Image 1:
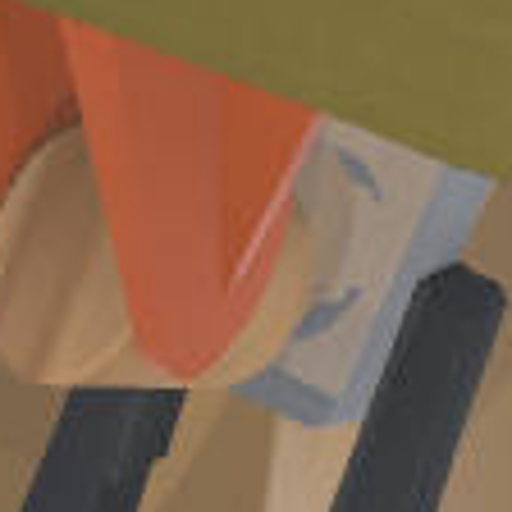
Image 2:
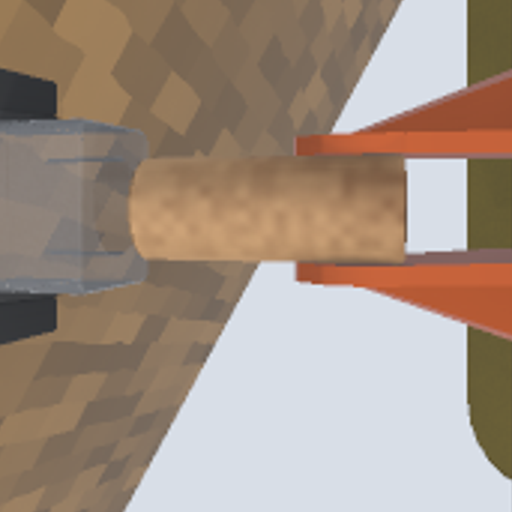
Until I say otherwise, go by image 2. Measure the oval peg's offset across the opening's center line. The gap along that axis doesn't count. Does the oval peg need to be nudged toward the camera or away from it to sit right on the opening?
Away from it
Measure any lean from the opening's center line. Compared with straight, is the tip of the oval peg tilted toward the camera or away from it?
The tip is tilted 3° toward the camera.
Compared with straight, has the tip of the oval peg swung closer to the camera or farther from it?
closer
